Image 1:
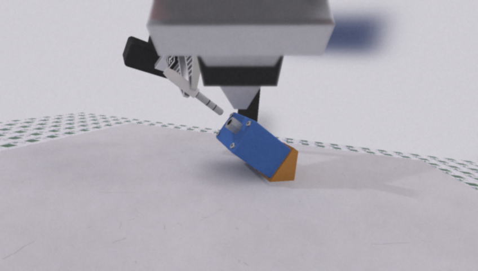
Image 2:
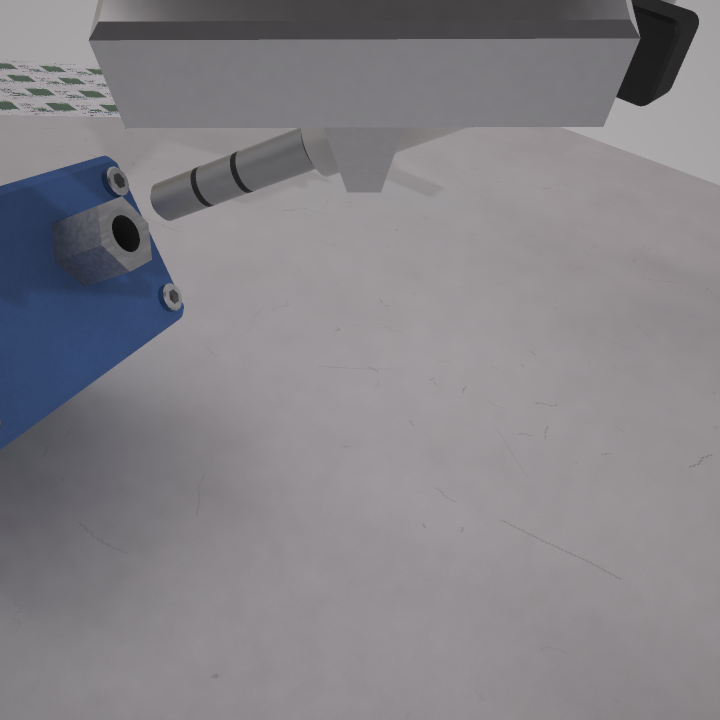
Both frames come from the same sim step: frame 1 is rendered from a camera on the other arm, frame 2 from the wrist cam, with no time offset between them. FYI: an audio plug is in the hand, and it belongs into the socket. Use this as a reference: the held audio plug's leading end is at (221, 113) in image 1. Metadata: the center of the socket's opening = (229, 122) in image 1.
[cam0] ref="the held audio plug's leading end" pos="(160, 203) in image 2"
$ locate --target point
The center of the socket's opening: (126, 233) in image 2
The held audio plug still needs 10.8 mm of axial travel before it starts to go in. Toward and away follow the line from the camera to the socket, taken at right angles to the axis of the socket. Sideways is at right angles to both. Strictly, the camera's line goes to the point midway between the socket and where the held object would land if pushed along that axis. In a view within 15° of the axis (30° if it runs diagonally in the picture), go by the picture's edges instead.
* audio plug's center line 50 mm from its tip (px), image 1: (177, 79)
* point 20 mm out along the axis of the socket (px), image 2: (218, 200)
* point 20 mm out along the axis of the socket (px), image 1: (213, 110)
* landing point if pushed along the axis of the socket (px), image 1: (230, 119)

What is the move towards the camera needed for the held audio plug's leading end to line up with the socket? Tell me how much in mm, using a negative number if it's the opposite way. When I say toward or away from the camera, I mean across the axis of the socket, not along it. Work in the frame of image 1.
2

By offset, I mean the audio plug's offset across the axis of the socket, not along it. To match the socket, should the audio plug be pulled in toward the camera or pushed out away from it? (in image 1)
Pulled in

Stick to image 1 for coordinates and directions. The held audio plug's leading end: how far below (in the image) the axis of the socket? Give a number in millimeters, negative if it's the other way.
-3

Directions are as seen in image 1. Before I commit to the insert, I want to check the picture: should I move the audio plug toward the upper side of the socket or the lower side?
Move it toward the lower side in the picture.
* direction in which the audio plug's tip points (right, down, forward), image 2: [-0.89, 0.20, 0.41]

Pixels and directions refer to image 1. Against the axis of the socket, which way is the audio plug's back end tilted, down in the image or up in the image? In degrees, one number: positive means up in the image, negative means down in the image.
0.0
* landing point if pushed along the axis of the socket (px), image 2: (111, 221)
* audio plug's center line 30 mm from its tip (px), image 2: (317, 144)
